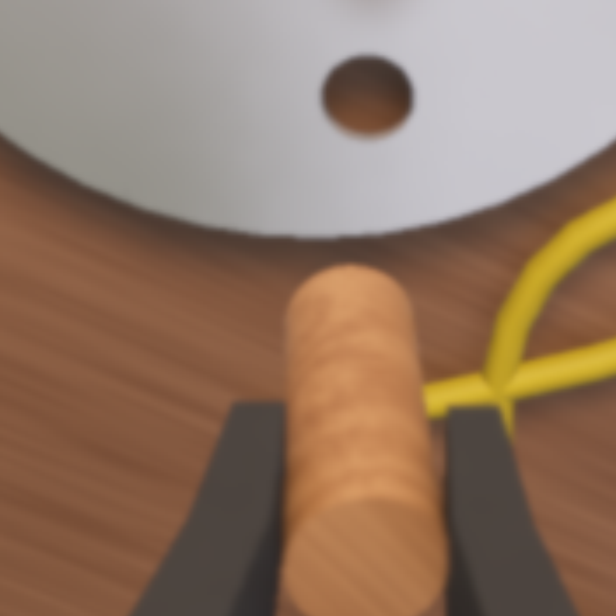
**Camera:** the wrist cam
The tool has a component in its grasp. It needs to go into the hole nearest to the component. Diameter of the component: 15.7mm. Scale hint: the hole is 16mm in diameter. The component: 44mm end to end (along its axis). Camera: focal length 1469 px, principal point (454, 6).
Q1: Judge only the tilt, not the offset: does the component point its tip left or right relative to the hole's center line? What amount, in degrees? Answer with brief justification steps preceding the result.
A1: Tip at (349, 323)
30 mm back along its center line: (360, 475)
If it were straight, that would be at (337, 478)
The difference has a component of 22.5 px right
At about 9.63 px/mm, that's 22.5 / 9.63 = 2.3 mm
Its back end leans asin(2.3 / 30) = 4° that way, so its tip points left
So: 4° left

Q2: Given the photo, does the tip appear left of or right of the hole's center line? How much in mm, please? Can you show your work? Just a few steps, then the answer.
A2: Tip at (349, 323), hole at (367, 98)
Gap along the axis ≈ 68.7 mm
Pushed straight in, it lands at (365, 102)
Its miss has a component of 1.7 px left
Scale that way ≈ 5.99 px/mm
Offset = 1.7 / 5.99 = 0.3 mm
So: 0.3 mm left

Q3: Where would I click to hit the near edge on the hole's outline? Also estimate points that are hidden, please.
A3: (371, 54)

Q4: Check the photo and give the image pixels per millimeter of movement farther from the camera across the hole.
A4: 5.5

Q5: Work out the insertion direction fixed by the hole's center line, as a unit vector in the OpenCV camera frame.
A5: [-0.03, -0.33, 0.94]

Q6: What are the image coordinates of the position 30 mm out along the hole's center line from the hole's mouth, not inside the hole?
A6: (362, 178)

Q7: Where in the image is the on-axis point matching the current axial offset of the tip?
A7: (352, 317)
